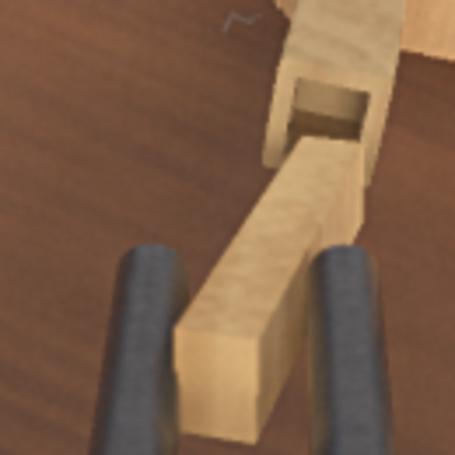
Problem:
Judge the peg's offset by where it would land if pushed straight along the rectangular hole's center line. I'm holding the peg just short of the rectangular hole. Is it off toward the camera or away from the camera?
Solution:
It's off away from the camera.
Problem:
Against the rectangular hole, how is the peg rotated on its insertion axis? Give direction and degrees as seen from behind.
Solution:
Anticlockwise 10°
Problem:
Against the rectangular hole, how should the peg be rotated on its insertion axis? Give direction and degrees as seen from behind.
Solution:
Clockwise 10°
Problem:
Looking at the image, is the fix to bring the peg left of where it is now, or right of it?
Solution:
The fix is to bring it left.
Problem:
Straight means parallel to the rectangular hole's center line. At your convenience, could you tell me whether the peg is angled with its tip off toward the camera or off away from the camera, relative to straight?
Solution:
Away
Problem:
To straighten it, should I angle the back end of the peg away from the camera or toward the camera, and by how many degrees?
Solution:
Away from the camera, 13 degrees
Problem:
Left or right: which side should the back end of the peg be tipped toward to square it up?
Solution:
Right
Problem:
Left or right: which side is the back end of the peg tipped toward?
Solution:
Left
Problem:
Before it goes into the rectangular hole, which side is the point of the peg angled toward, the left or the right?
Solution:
It's angled toward the right.
